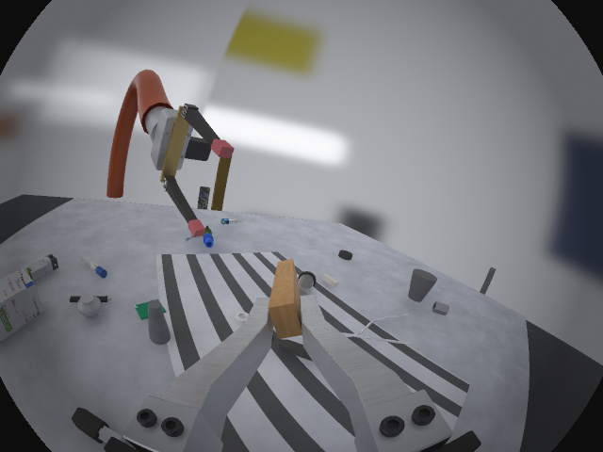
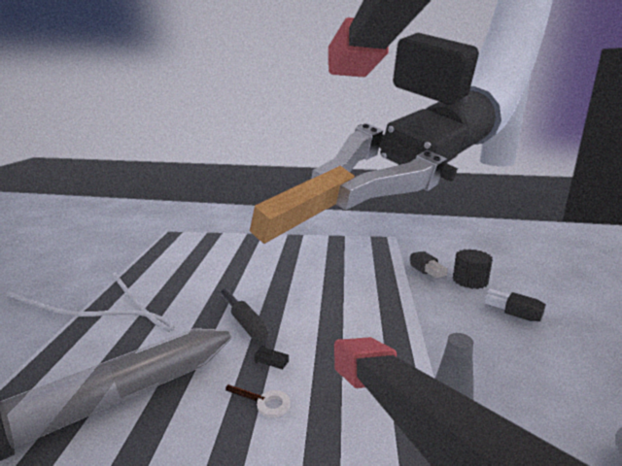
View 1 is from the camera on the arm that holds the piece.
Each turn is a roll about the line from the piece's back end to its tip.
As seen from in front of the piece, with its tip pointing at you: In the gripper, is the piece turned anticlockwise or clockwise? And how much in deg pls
clockwise, 9°

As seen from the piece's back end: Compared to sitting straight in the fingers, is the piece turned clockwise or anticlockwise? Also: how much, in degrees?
anticlockwise, 9°

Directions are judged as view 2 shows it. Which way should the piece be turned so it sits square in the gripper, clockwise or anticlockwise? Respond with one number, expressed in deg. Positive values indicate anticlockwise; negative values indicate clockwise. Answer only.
9

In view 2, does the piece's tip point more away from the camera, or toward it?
toward

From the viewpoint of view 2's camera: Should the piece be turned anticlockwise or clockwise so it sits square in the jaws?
anticlockwise
